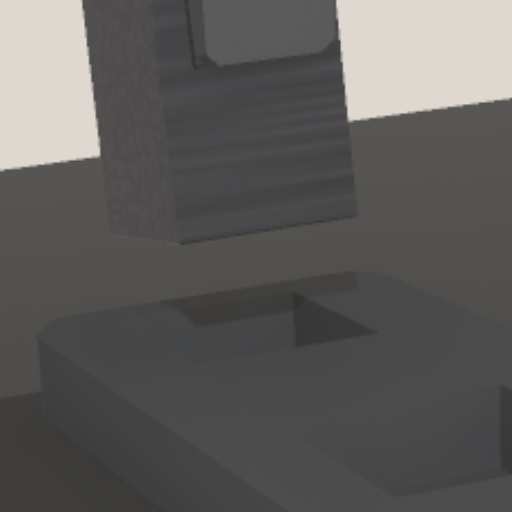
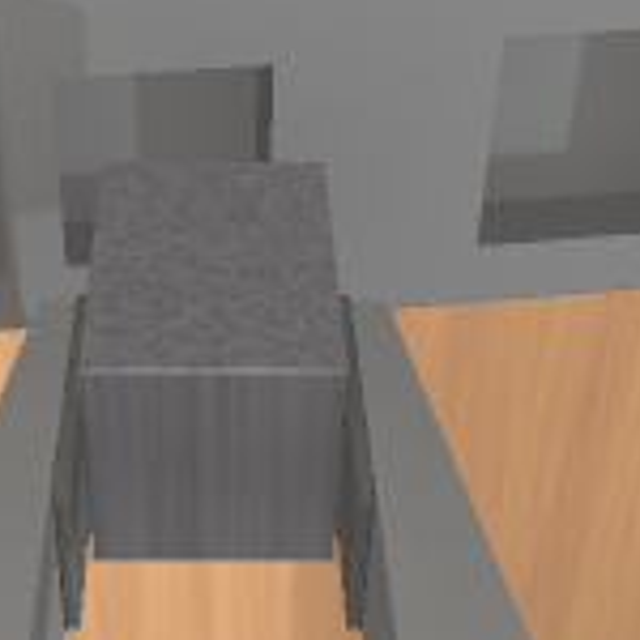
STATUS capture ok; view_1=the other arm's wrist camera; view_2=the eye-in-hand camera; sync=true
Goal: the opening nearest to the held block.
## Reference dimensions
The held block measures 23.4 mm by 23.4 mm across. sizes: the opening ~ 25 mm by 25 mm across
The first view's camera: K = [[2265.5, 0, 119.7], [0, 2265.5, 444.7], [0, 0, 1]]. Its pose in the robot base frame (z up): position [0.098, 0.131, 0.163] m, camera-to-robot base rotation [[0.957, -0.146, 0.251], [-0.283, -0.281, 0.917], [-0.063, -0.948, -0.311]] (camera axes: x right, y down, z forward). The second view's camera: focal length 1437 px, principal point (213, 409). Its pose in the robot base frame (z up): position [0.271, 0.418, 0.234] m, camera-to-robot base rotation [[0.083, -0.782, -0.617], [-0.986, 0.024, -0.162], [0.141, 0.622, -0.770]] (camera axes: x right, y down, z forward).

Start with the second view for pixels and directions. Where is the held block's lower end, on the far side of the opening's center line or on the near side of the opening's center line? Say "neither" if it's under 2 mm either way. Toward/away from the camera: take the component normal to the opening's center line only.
far side
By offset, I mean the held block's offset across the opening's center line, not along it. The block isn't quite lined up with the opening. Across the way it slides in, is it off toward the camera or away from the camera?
away
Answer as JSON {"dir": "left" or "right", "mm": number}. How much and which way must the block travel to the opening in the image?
{"dir": "left", "mm": 3}
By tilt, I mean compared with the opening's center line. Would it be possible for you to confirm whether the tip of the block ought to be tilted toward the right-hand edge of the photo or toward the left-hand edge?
It ought to be tilted toward the left-hand edge.
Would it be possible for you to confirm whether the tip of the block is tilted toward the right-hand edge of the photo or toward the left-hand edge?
It is tilted toward the right-hand edge.
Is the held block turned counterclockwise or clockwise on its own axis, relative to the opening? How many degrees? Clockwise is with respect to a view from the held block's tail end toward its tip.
0 deg
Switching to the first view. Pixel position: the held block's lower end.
(231, 226)
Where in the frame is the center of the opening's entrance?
(246, 326)
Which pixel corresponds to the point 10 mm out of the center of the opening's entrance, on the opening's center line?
(242, 249)
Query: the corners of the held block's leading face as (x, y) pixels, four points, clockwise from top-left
(110, 236), (277, 210), (358, 216), (179, 245)
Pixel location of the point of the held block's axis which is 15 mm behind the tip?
(217, 105)
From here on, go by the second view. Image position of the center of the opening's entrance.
(165, 170)
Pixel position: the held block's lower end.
(213, 253)
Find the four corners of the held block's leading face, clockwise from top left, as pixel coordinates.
(102, 160), (323, 160), (313, 338), (112, 338)
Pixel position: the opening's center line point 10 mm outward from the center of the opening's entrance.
(176, 214)
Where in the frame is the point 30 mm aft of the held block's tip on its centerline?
(213, 427)
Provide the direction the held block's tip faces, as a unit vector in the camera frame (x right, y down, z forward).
[0.00, -0.63, 0.77]
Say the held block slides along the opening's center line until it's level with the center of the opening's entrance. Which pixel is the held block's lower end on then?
(196, 190)
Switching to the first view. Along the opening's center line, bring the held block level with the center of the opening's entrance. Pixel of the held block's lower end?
(236, 336)
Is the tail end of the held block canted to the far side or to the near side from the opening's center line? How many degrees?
far side, 7 deg
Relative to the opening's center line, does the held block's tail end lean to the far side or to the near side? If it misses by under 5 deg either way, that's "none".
far side
